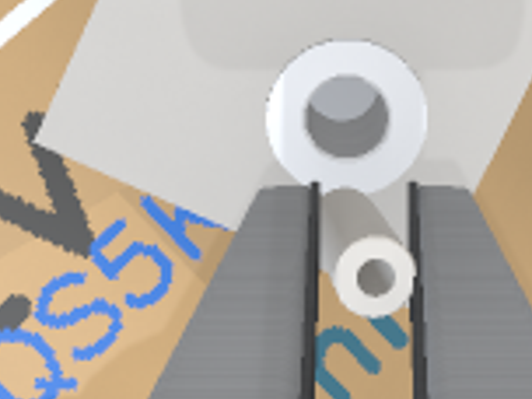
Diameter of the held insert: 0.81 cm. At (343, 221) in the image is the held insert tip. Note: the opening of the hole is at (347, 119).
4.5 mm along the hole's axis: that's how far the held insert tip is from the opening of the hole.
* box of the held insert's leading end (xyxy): [309, 187, 378, 256]
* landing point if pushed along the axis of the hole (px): (342, 210)
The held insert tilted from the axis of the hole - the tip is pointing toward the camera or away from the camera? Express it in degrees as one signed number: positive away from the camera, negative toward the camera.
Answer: 3
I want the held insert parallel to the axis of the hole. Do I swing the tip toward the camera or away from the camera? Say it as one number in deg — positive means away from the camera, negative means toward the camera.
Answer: -3
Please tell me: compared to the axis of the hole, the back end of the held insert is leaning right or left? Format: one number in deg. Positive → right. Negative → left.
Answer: 7
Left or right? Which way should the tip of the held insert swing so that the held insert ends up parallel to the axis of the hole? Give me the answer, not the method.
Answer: right
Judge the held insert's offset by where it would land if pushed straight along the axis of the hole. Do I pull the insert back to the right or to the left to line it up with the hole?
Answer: right
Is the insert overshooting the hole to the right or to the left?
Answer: left
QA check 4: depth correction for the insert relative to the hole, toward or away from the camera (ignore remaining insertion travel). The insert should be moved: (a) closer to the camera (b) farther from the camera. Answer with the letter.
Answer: a
